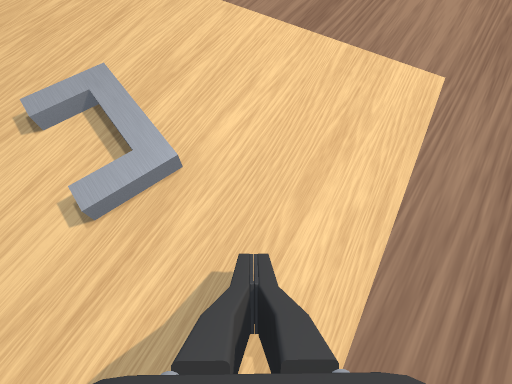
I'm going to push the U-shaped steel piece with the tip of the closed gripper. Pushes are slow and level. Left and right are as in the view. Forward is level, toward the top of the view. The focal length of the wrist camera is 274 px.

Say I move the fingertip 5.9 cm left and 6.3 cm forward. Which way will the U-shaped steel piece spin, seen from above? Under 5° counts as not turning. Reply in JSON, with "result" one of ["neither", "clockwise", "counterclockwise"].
{"result": "neither"}
